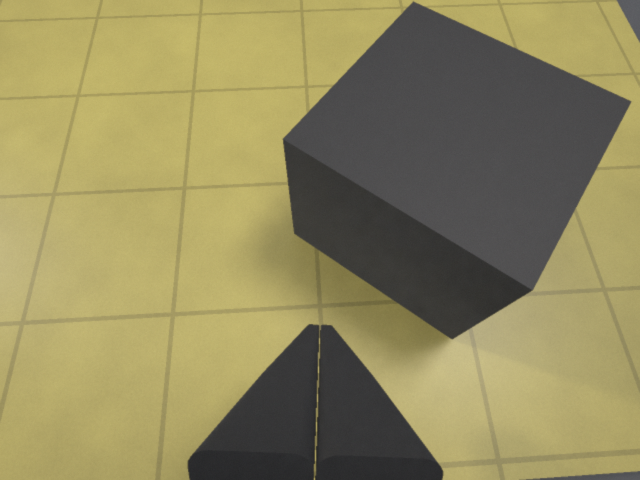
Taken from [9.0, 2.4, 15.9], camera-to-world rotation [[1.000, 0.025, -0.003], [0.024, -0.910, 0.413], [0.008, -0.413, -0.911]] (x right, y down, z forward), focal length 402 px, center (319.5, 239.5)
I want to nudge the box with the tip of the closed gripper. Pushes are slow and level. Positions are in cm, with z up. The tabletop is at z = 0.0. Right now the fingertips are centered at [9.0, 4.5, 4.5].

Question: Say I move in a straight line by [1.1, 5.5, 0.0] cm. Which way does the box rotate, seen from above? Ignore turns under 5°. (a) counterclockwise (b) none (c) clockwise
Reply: c

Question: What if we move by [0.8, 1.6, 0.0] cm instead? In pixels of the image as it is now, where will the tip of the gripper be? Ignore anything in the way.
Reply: [349, 285]

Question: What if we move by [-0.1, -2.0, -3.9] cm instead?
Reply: [314, 418]

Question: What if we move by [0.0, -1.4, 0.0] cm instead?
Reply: [318, 394]

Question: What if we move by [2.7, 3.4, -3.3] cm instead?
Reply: [390, 268]
